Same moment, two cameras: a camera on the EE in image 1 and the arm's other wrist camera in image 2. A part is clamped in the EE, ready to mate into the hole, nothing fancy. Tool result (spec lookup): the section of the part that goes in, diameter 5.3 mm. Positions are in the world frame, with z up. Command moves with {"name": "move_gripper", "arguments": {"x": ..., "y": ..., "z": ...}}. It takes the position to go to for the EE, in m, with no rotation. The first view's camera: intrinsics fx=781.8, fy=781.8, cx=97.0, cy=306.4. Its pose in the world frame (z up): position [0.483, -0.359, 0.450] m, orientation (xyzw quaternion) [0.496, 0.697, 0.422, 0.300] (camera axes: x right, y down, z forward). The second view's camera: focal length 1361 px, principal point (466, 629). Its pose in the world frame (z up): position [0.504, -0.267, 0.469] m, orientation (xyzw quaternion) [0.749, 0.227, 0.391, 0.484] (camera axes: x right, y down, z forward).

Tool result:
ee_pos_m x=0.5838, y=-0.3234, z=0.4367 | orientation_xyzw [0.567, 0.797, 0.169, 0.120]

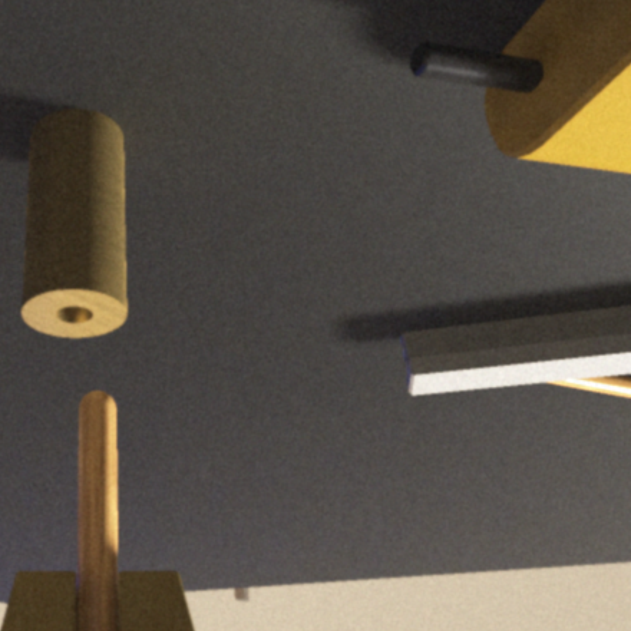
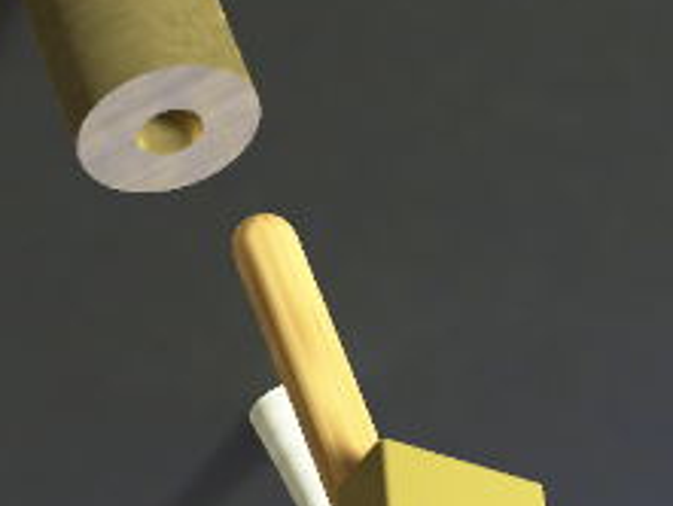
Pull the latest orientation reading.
[0.567, 0.797, 0.169, 0.120]
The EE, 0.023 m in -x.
{"name": "move_gripper", "arguments": {"x": 0.5608, "y": -0.3234, "z": 0.4367}}
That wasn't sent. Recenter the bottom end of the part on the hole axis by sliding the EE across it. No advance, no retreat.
{"name": "move_gripper", "arguments": {"x": 0.5828, "y": -0.3274, "z": 0.4367}}
